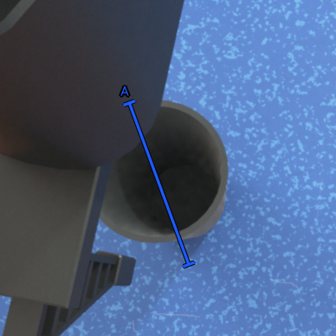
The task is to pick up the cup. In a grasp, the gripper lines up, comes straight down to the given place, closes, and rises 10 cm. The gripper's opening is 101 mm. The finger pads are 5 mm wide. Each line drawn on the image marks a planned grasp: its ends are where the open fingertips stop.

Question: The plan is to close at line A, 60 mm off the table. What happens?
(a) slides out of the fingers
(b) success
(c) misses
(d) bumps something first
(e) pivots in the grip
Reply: b
